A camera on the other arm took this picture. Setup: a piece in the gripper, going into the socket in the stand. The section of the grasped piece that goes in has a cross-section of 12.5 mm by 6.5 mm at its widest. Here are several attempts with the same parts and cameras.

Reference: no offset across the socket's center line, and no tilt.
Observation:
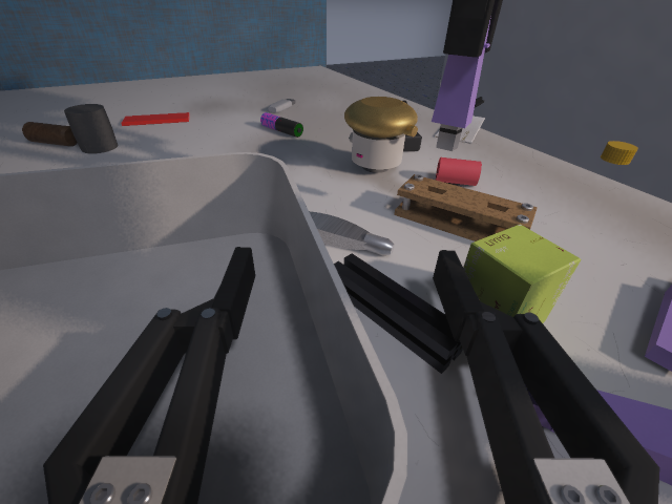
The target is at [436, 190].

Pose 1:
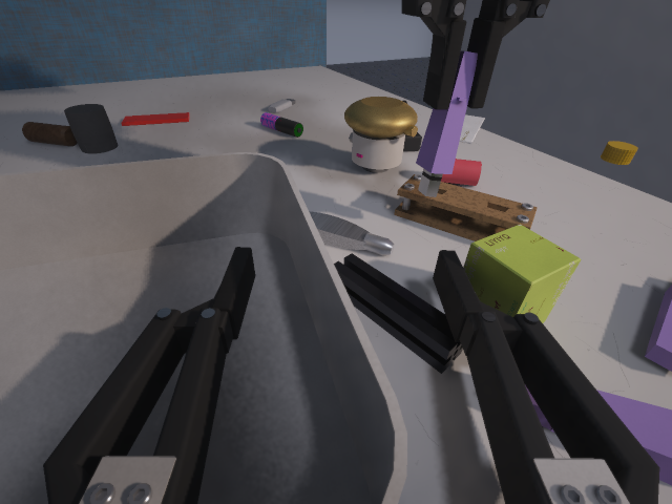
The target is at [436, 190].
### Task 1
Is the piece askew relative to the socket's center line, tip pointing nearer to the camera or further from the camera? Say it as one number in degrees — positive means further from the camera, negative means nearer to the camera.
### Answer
-9.9

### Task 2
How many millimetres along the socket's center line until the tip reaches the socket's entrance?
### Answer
5.6 mm

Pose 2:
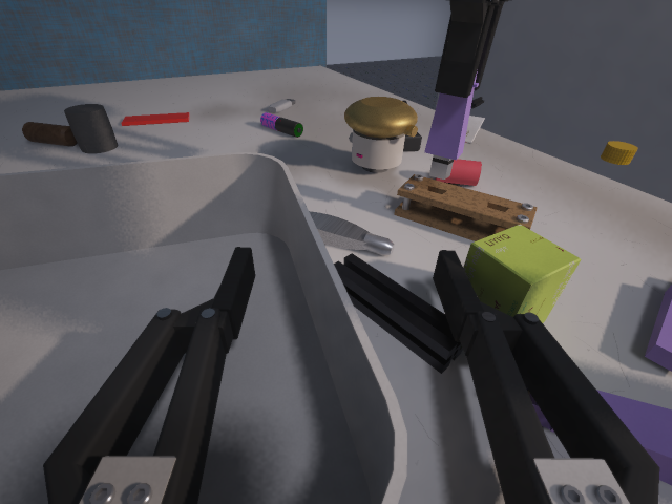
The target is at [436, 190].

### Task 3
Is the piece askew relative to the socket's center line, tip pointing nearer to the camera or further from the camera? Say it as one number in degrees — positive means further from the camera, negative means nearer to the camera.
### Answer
+0.4

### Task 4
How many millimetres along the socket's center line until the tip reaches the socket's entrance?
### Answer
10.5 mm

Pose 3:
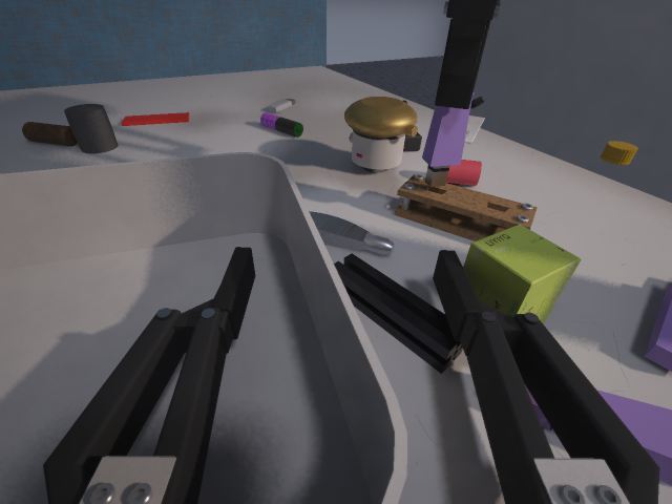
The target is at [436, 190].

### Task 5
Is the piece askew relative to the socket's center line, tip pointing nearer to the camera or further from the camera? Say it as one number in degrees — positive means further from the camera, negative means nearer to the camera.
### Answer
0.0

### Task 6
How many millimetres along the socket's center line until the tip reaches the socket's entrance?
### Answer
5.0 mm

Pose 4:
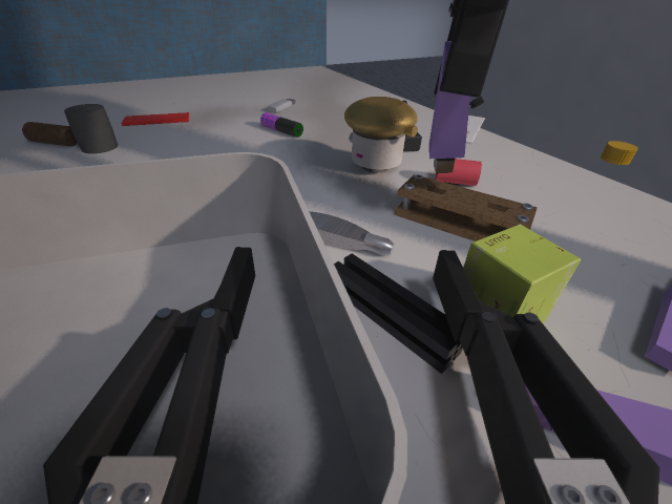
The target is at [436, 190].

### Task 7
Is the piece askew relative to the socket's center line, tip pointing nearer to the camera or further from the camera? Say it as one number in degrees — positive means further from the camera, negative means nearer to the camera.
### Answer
+21.5

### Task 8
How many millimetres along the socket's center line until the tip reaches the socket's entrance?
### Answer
15.2 mm
